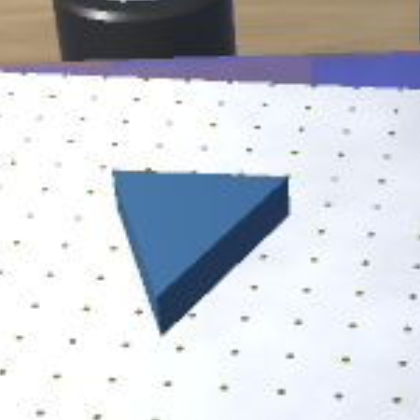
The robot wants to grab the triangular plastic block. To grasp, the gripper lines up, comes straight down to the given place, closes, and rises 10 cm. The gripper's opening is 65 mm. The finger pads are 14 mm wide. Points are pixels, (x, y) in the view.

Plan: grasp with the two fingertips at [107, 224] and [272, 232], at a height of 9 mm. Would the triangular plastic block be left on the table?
No
